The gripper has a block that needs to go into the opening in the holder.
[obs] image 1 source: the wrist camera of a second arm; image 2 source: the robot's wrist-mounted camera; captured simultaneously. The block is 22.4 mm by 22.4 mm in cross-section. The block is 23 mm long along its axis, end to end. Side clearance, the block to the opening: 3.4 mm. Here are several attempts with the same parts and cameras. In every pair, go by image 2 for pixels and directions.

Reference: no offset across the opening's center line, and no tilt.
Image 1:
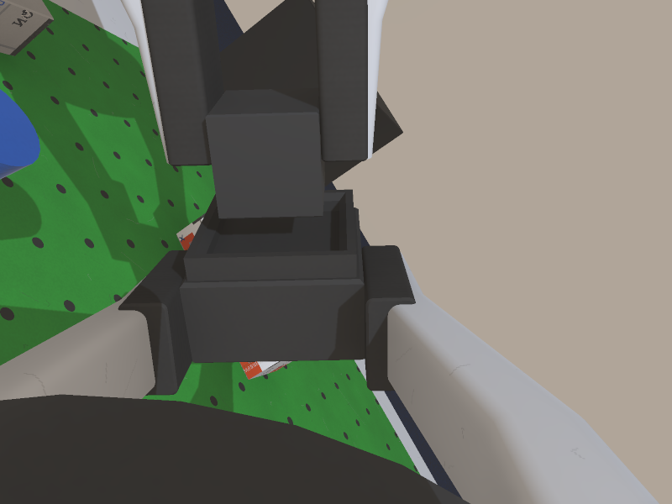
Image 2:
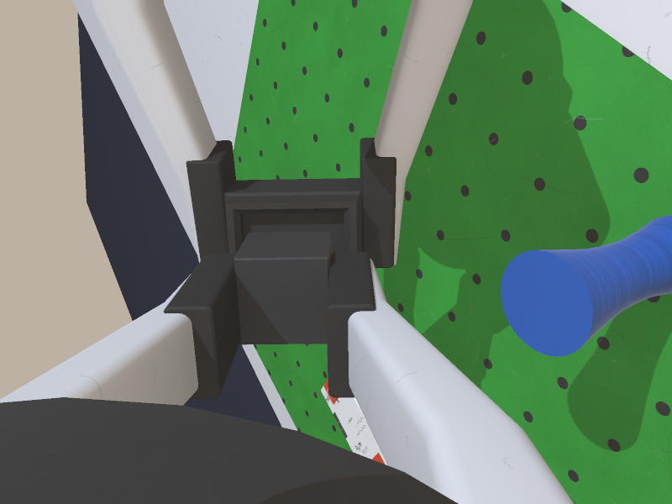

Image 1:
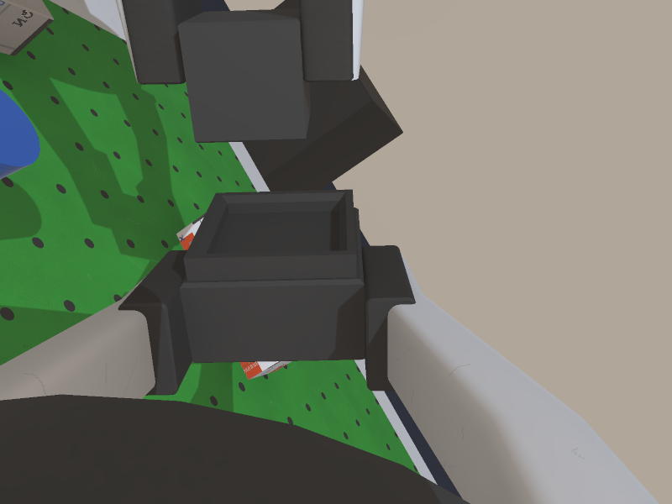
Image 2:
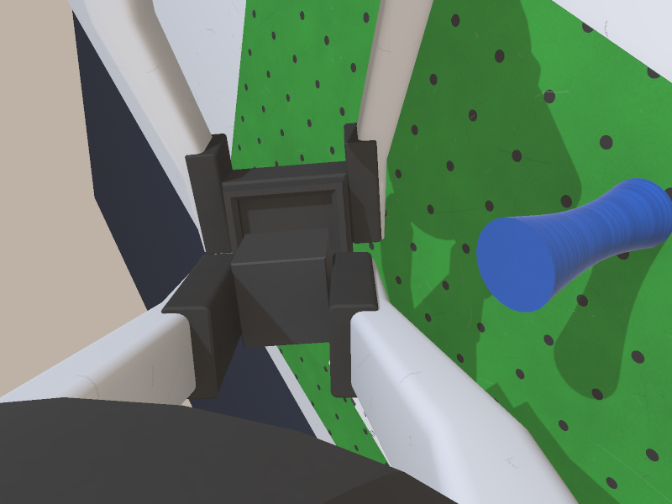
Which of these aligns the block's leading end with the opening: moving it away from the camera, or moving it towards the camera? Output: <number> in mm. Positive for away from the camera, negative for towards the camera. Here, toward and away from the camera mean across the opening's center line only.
+1.0

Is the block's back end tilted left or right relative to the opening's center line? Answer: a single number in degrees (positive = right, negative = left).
0

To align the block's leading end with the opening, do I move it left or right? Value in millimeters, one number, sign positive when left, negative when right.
+2.6

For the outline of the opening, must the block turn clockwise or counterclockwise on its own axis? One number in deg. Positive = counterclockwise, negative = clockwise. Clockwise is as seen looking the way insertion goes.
0

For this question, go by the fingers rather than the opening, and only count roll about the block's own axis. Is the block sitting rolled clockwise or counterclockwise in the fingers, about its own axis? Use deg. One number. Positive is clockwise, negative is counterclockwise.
-3
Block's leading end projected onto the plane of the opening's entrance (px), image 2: (297, 242)
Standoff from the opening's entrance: 22.5 mm

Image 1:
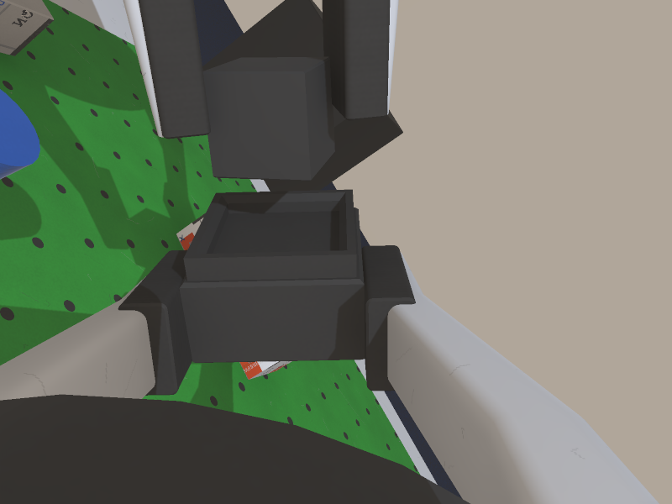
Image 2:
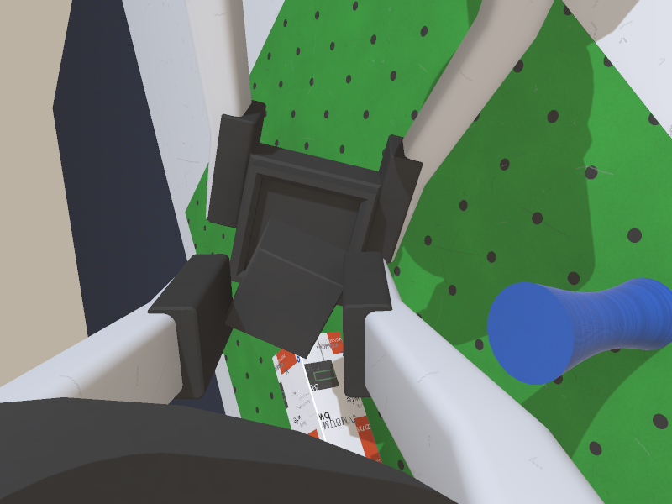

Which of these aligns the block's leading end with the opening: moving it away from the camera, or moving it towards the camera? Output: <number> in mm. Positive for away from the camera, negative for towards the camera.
-4.5

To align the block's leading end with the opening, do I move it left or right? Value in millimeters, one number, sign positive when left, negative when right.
-0.4

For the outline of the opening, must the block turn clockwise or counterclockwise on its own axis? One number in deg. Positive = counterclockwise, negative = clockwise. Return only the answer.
+13

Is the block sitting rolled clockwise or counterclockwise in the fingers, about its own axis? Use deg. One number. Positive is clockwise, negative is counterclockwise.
+27
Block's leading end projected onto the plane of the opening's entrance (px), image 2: (295, 252)
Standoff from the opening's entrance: 12.1 mm

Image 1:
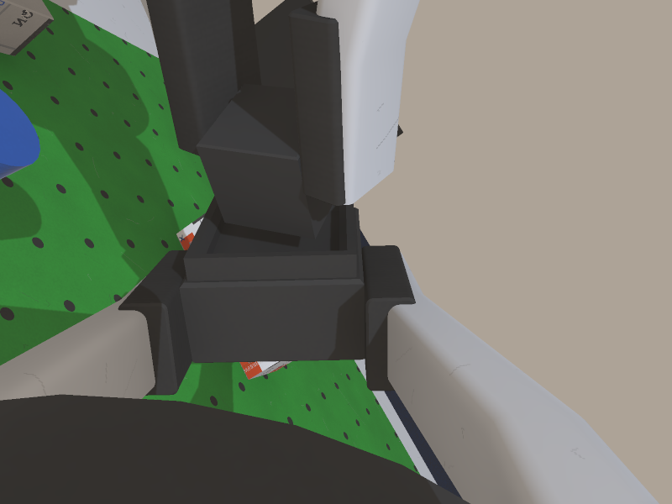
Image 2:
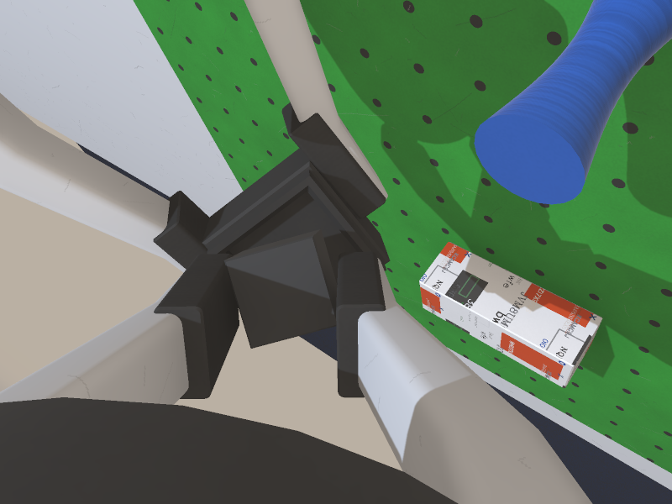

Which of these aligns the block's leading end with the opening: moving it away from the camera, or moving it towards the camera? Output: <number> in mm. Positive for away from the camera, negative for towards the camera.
-2.6

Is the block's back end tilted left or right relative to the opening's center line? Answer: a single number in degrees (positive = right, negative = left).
-7

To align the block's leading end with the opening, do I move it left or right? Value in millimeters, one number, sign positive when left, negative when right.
-1.5

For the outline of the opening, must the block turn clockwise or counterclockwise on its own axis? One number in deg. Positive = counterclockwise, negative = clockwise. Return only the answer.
+21

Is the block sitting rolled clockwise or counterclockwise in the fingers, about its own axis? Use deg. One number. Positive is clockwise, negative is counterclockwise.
-15
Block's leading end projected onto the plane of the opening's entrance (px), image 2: (293, 270)
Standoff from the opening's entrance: 5.0 mm

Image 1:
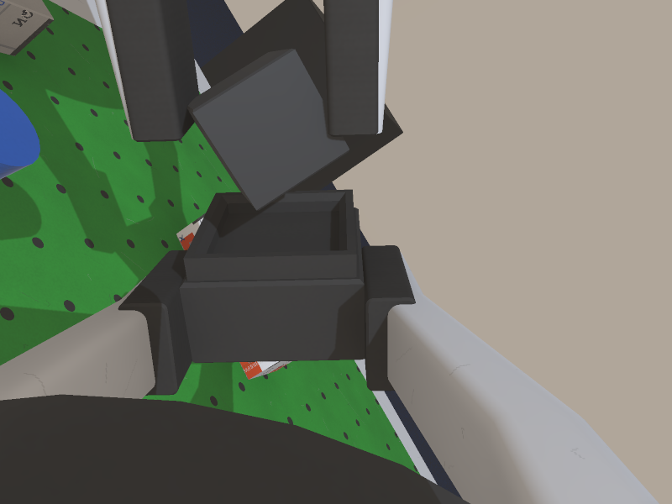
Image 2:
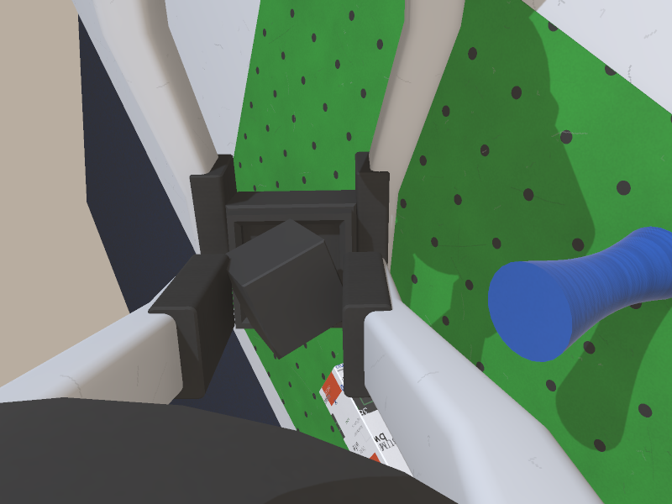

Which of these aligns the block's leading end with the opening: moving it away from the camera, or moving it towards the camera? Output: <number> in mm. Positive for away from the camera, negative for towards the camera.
+3.5

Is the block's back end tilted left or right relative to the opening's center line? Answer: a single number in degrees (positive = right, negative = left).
+25

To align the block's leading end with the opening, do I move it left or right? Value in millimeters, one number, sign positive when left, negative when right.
-6.0

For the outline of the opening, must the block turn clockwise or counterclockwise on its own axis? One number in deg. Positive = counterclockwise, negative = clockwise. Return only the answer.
-21

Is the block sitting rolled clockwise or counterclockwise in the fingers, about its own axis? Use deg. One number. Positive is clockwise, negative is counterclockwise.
-21
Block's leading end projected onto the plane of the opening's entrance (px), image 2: (275, 256)
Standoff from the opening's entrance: 13.7 mm

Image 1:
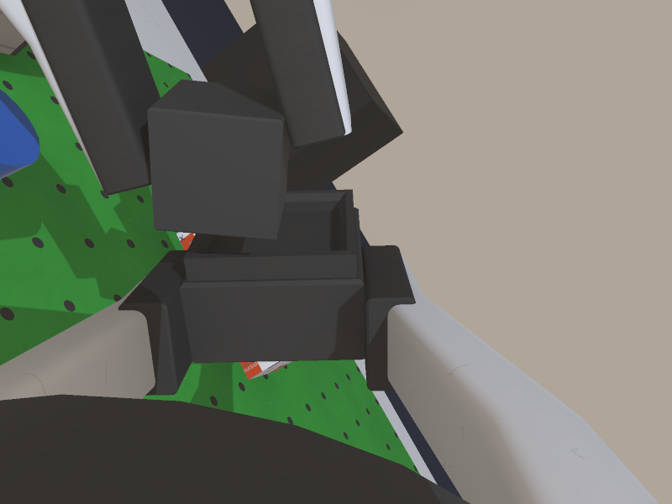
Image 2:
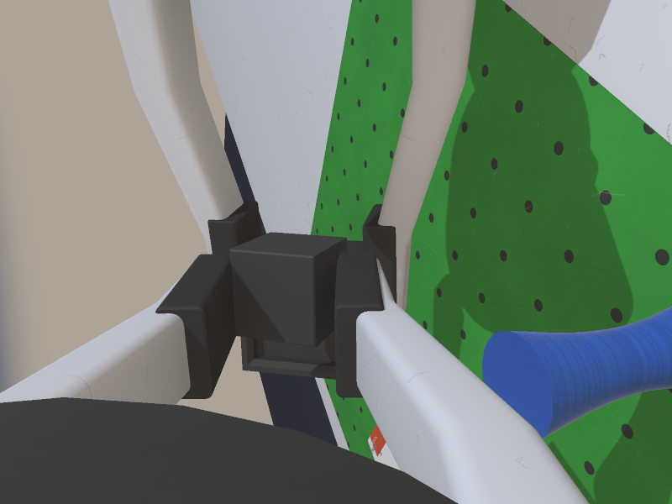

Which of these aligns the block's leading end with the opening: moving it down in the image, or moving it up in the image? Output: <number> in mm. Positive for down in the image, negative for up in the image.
+18.2

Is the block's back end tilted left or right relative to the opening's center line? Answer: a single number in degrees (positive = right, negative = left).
-7

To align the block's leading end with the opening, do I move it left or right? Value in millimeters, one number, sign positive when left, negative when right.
+7.7

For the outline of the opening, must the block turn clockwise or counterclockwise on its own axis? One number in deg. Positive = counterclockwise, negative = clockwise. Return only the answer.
0

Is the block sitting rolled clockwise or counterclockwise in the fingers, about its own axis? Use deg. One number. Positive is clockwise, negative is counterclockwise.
+1
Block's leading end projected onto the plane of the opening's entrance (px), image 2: (319, 264)
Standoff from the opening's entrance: 10.6 mm
